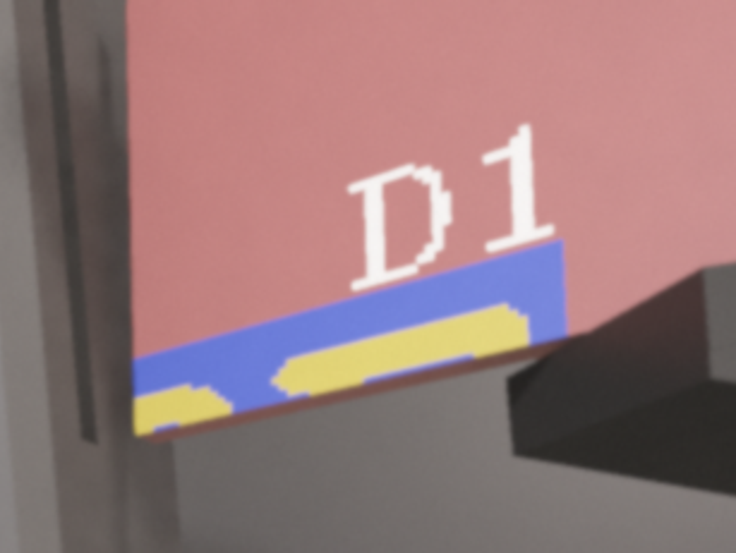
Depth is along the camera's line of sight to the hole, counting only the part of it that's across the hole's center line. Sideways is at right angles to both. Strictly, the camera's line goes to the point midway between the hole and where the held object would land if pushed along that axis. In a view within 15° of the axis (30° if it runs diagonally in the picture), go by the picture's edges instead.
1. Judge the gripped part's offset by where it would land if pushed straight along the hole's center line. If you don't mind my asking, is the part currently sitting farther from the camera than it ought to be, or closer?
farther
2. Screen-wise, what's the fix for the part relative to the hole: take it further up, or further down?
Take it further up on the screen.
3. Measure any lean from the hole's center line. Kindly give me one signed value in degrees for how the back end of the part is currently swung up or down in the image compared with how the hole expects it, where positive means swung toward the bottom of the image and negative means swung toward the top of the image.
-5°
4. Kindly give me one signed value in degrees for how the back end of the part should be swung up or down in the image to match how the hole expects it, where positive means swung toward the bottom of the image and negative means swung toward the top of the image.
+5°
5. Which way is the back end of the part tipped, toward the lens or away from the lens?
Toward the lens
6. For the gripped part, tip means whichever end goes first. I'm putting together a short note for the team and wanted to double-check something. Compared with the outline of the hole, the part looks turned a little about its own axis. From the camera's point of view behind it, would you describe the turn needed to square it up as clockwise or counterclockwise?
Counterclockwise
